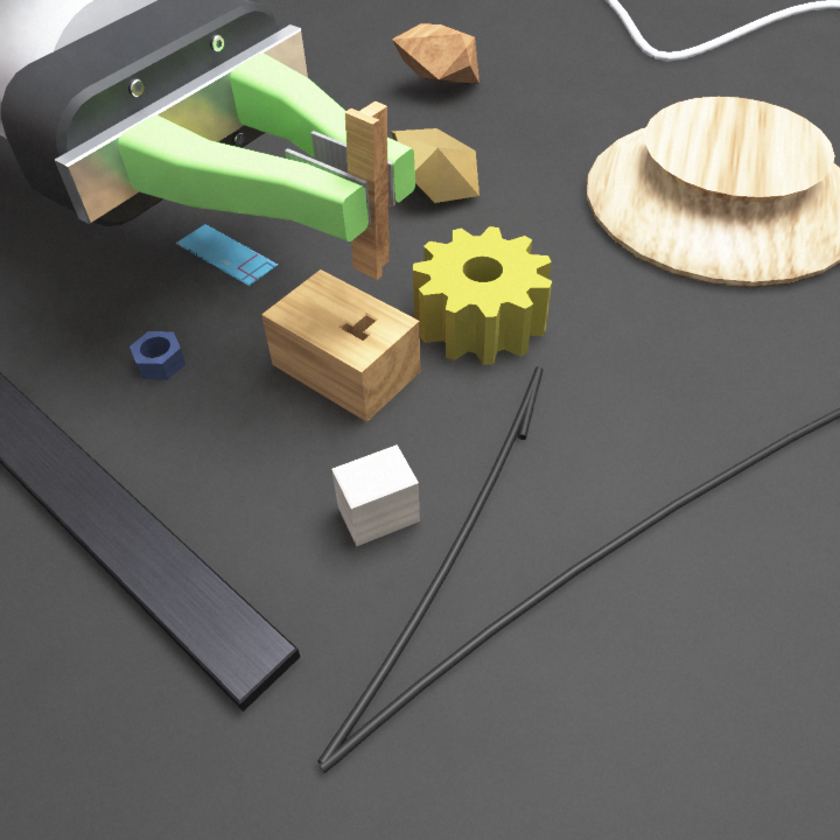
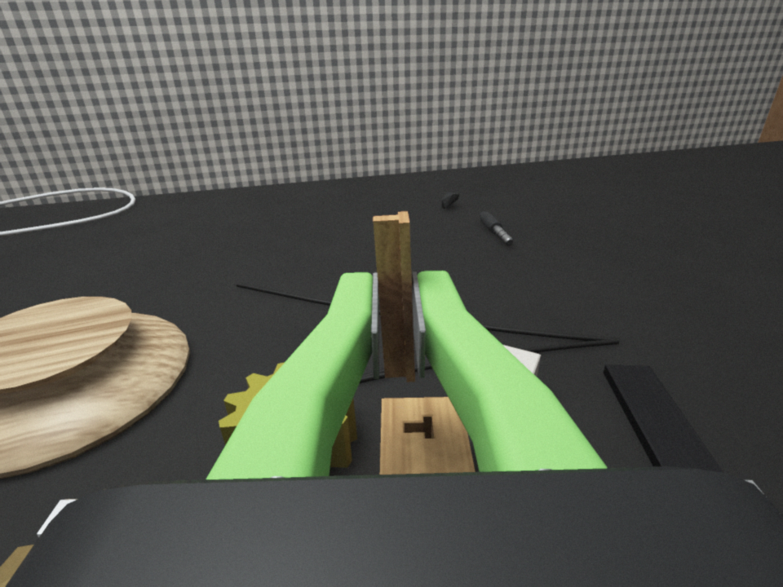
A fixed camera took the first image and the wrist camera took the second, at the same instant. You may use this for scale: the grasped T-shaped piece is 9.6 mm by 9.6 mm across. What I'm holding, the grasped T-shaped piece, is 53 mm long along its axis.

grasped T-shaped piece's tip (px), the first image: [374, 266]
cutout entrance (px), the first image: [361, 324]
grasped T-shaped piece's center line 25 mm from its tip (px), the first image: [372, 199]
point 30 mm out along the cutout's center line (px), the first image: [354, 253]
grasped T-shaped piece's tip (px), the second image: [399, 373]
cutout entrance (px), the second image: [418, 426]
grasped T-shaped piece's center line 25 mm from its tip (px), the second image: [395, 307]
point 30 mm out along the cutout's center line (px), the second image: [418, 357]
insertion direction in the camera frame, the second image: [0.03, 0.87, 0.49]
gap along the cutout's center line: 22 mm
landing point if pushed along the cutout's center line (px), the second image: [400, 421]
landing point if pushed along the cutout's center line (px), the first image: [378, 317]

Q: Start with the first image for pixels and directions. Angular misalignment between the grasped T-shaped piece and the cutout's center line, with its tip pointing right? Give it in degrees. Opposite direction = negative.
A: -2

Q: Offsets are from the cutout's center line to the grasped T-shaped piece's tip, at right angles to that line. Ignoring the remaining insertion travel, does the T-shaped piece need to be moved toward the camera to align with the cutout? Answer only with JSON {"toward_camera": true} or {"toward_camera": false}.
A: {"toward_camera": true}

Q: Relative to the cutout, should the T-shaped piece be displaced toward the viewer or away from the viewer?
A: Toward the viewer

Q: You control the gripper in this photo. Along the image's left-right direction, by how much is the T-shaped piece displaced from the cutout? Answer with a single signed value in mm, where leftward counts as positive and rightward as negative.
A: -6 mm

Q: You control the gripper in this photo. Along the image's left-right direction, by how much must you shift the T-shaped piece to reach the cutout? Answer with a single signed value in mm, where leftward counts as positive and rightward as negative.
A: +6 mm

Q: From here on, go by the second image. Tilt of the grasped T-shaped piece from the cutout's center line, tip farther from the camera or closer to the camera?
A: closer

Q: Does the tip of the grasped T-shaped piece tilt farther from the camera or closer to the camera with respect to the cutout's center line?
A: closer
